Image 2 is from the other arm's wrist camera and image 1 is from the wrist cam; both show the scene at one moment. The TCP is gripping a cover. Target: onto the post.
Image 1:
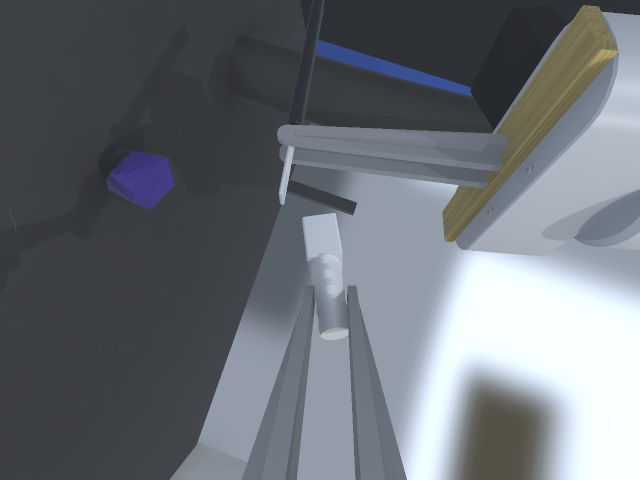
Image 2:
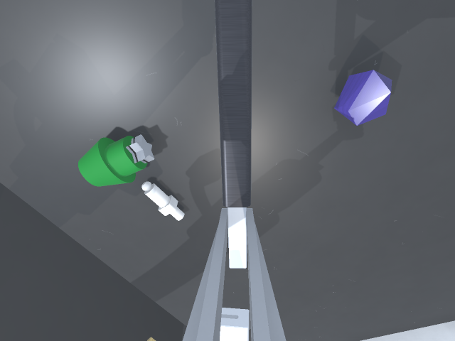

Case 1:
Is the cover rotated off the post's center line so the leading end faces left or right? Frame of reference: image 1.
left

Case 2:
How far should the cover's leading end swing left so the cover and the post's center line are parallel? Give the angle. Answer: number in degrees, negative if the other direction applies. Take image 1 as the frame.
-13

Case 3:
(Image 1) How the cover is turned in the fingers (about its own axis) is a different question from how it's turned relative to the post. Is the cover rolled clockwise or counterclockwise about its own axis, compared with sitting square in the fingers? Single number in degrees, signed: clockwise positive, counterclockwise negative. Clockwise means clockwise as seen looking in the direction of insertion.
0

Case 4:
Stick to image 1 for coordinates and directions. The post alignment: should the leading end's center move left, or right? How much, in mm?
17.7 mm left

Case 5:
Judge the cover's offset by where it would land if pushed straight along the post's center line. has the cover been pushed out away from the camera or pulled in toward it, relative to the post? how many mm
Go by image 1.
pulled in toward the camera, 6.7 mm

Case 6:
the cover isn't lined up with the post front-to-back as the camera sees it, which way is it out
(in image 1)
forward, toward the camera

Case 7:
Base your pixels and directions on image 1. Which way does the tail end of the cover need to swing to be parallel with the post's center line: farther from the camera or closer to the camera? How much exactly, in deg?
3 degrees farther

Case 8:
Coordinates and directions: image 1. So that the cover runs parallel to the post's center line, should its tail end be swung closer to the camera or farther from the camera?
farther

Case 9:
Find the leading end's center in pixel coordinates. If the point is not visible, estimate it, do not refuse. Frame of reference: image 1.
x=319, y=227

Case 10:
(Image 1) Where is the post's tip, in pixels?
x=281, y=199

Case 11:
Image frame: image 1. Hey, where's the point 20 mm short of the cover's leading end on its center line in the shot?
x=326, y=273

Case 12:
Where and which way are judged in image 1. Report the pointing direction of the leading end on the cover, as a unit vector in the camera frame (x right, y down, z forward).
[-0.14, -0.89, 0.44]

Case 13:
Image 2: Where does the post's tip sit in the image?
x=238, y=267

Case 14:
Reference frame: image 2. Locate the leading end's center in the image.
x=228, y=316

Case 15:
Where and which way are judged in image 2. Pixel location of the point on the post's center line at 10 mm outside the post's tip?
x=238, y=281

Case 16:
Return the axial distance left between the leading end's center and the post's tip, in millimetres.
14.0

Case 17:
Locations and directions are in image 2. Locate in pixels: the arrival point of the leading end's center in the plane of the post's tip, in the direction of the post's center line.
x=227, y=295

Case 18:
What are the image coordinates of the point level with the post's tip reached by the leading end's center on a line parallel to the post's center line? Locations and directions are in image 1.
x=323, y=198
